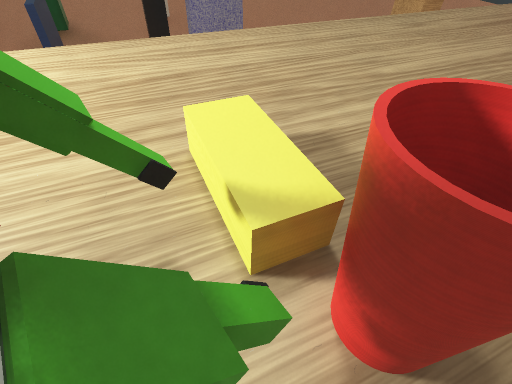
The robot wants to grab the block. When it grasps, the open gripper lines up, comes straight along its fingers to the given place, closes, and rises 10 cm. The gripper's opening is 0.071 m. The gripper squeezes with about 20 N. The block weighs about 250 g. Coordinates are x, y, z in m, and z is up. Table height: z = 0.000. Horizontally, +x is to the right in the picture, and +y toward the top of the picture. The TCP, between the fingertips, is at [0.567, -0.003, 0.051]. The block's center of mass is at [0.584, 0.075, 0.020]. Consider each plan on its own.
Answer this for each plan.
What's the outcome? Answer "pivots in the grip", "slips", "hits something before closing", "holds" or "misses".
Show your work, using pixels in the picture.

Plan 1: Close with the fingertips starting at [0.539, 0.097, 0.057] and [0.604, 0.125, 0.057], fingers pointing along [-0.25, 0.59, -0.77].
Open fingertips: [180, 101] and [278, 86]
Their height above the table: 0.057 m
Way in: clear.
Between the pads: nothing. They close 0.017 m short of it.
Answer: misses

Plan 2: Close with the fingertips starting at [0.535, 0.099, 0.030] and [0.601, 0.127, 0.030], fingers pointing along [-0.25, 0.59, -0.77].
Open fingertips: [181, 135] and [271, 118]
Their height above the table: 0.030 m
Way in: clear.
The fingers overlap it by 0.018 m from their tips.
Width at the pads: 0.053 m
Once gripped, the pads press on it head-on.
Weight: about 250 g
Center of mass: [249, 168]
The pads can hold that.
Answer: holds
